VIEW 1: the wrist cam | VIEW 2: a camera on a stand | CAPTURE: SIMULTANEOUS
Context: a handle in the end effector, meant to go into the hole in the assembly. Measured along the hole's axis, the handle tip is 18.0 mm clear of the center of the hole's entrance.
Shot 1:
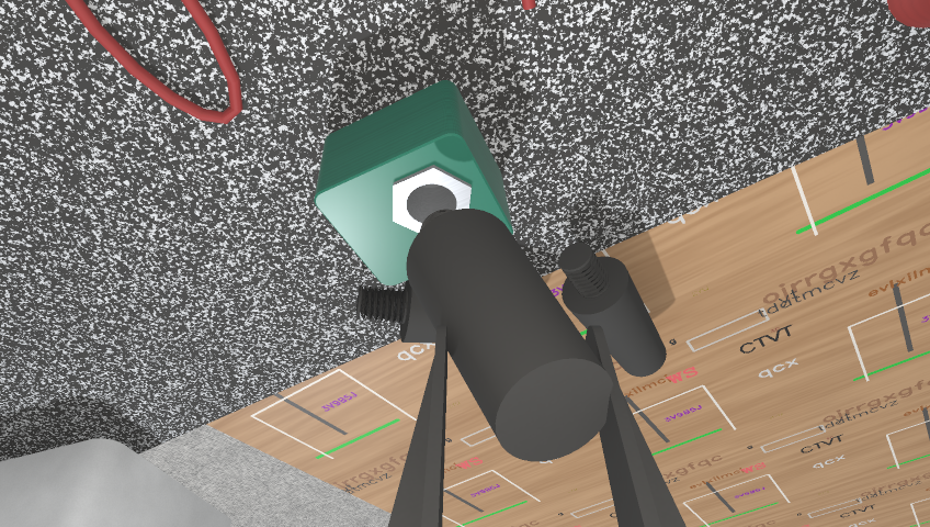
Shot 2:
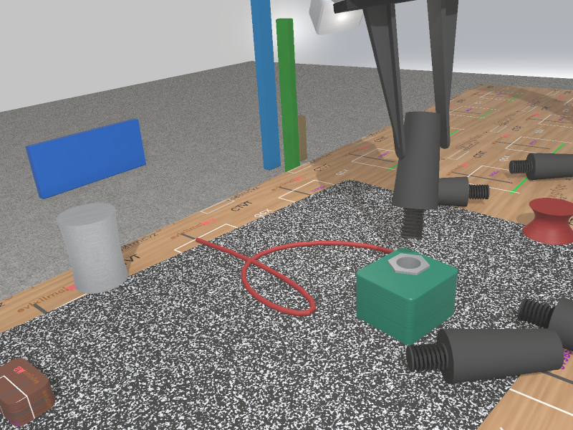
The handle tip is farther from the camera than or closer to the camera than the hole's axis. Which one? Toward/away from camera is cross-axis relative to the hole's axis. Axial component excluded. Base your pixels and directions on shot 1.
closer

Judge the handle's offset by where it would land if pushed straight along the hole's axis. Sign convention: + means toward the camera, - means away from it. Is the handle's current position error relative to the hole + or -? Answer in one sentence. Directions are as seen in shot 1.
The error is +.

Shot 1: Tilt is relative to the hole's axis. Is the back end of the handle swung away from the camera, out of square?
No

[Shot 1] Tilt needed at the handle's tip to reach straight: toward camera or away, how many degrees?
Toward, 16°

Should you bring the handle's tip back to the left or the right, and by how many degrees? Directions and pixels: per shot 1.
The right, 12°

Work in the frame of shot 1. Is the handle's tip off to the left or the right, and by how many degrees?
The left, 12°
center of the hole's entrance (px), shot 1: (431, 204)
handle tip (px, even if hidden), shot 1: (443, 232)
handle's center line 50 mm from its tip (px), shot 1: (494, 313)
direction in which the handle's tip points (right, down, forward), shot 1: [-0.28, -0.44, 0.86]
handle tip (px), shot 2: (411, 237)
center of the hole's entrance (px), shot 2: (408, 262)
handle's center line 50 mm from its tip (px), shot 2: (418, 166)
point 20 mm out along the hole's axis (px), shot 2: (409, 237)
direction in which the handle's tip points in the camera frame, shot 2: [-0.07, 0.99, 0.09]
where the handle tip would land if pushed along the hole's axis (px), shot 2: (410, 260)
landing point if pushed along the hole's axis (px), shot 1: (440, 197)
